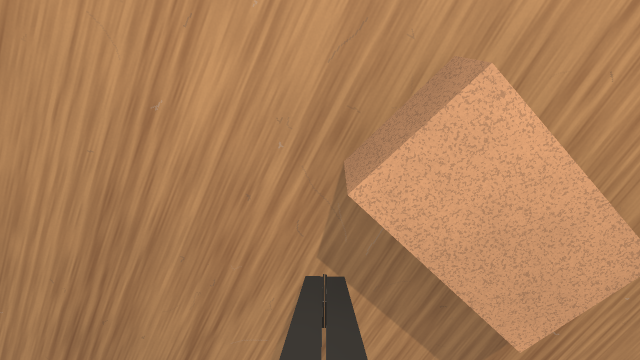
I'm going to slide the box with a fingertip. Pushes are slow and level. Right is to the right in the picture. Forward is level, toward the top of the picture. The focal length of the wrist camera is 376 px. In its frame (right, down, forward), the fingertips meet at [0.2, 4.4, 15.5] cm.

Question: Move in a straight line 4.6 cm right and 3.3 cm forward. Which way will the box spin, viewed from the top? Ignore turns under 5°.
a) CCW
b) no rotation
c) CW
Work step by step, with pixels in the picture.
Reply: The push goes from [324, 286] to [446, 215].
In the picture, it goes mostly right.
The center of mass is at [488, 208]. Projected to the push's height, it's at [478, 197].
The push's line passes through the center of mass.
Pushing right, through the center of mass, slides it with almost no turn.
Answer: b
